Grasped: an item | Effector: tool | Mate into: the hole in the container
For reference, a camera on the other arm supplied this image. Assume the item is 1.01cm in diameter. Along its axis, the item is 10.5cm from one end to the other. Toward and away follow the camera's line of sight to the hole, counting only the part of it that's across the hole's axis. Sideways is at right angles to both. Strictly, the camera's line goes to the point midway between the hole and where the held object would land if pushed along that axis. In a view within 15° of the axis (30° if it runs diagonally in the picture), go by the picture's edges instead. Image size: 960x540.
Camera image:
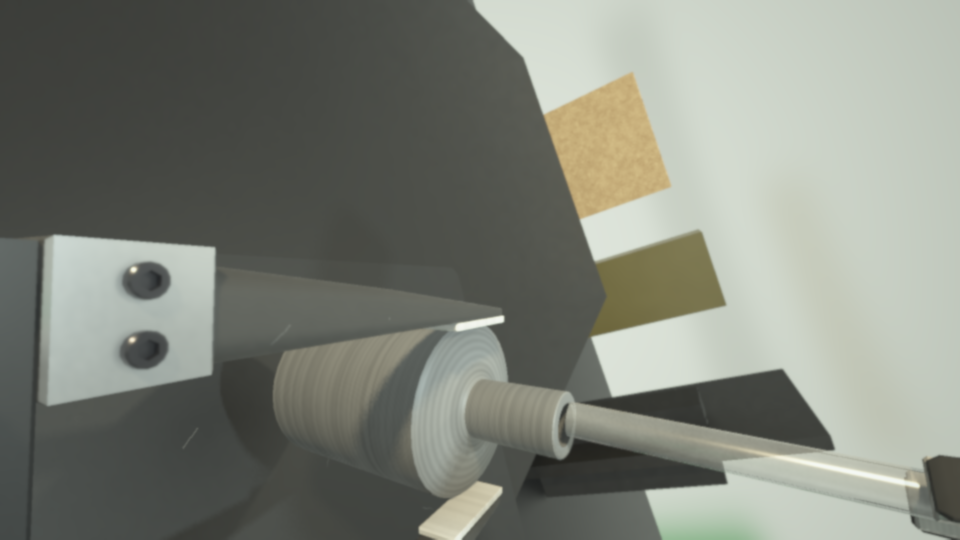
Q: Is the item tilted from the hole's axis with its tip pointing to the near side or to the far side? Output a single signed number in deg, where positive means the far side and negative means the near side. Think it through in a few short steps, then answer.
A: If it were straight, the item would be seen about 71° from end-on
It's seen about 76° from end-on
Its back end leans 76 - 71 = 5° to the far side, so its tip points to the near side
Answer: -5

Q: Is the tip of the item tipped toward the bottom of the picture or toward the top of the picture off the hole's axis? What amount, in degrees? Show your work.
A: Tip at (570, 418)
50 mm back along its center line: (762, 459)
If it were straight, that would be at (764, 455)
The difference has a component of 3.8 px toward the bottom of the picture
At about 4.26 px/mm, that's 3.8 / 4.26 = 0.9 mm
Its back end leans asin(0.9 / 50) = 1° that way, so its tip points toward the top of the picture
Answer: Up, 1 degree

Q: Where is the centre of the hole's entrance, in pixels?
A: (565, 425)

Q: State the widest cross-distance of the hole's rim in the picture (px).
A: 45 px

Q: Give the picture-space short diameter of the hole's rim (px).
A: 14 px

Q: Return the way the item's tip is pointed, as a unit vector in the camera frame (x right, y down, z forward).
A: [-0.88, -0.04, 0.47]

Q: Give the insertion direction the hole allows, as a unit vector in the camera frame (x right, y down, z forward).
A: [-0.85, 0.00, 0.53]

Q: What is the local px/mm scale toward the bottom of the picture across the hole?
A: 3.4

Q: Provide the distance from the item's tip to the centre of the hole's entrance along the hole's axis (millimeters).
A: 0.9 mm

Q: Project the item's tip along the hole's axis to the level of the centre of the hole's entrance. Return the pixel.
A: (567, 418)

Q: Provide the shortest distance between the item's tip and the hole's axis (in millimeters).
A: 2.2 mm
